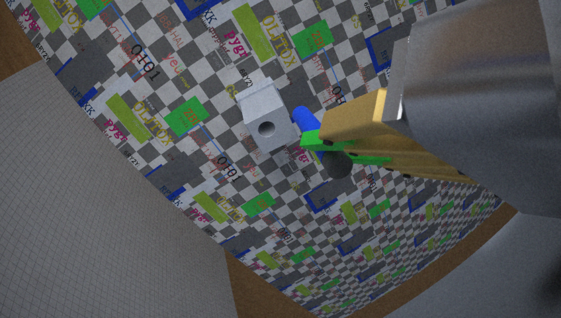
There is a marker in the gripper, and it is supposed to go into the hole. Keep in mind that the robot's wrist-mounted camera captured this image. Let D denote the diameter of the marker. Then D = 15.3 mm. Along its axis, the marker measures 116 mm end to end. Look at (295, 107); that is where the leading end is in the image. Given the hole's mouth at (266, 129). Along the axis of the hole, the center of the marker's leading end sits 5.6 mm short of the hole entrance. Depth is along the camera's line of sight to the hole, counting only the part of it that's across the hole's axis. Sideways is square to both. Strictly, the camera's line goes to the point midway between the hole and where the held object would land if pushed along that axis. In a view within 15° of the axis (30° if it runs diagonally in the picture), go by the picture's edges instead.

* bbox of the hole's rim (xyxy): [258, 121, 275, 136]
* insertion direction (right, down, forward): [-0.20, -0.56, 0.80]
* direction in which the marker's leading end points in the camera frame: [-0.16, -0.45, 0.88]
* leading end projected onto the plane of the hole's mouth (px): (294, 105)
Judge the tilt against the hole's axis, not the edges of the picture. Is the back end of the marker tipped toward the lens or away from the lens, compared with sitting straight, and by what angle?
Toward the lens, 8°
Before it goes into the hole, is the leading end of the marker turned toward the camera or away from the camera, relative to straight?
away
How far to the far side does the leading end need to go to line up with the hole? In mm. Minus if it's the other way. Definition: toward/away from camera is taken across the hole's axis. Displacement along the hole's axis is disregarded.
11
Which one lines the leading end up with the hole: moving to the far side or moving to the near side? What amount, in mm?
11 mm to the far side
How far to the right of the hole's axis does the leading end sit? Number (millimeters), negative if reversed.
33
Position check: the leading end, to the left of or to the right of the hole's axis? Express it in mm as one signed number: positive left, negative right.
-33
